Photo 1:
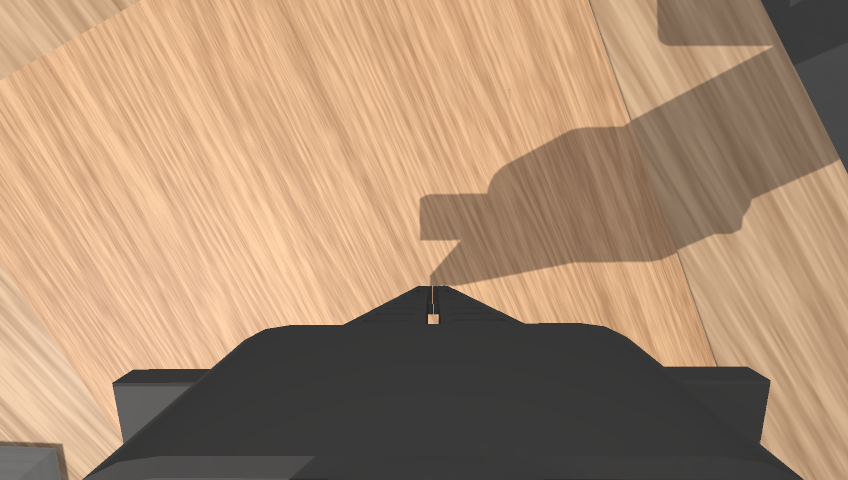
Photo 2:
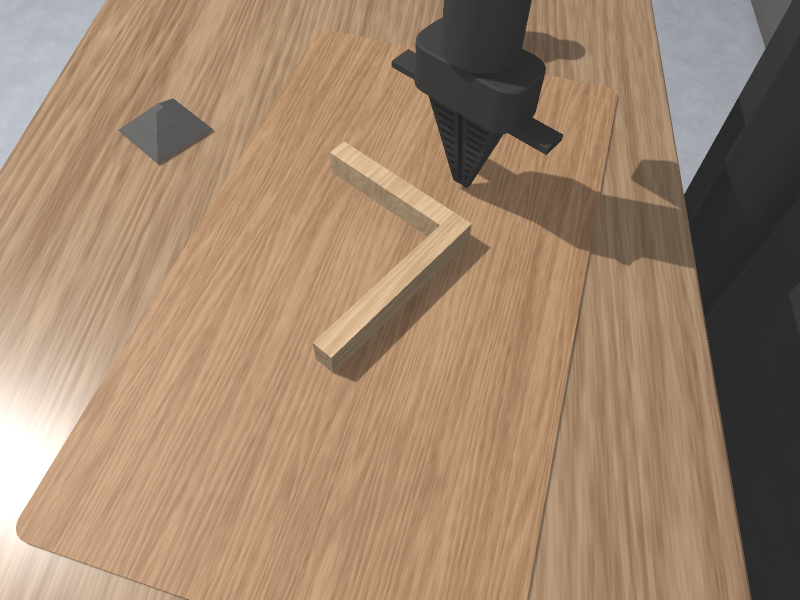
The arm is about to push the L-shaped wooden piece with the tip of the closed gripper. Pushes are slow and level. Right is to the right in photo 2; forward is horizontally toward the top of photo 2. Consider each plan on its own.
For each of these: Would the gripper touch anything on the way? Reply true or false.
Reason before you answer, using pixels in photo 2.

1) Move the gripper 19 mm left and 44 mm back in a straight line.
Path of the gripper's tip: (461, 182) to (438, 226)
Height above the table: 7 mm to 7 mm
After 34 mm, a finger hits the L-shaped wooden piece at (439, 202).
Answer: true

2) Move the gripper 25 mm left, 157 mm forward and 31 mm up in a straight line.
Path of the gripper's tip: (461, 182) to (426, 19)
Height above the table: 7 mm to 39 mm
Nothing is in the way.
Answer: false

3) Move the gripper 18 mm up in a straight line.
Path of the gripper's tip: (461, 182) to (464, 165)
Height above the table: 7 mm to 25 mm
Nothing is in the way.
Answer: false
